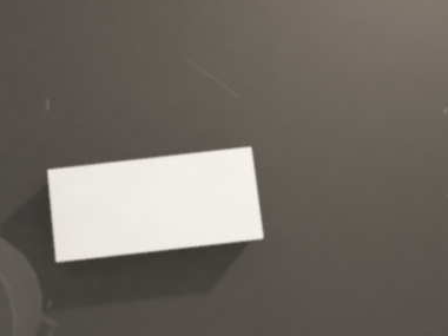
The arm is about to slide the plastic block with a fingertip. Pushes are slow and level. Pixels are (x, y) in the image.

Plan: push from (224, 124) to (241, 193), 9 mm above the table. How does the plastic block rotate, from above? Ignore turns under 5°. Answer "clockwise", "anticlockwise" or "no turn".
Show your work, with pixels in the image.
In the image, it goes mostly down.
The center of mass is at (154, 204).
The push's line passes right of the center of mass.
Pushing down, right of the center of mass, turns it clockwise.
Answer: clockwise
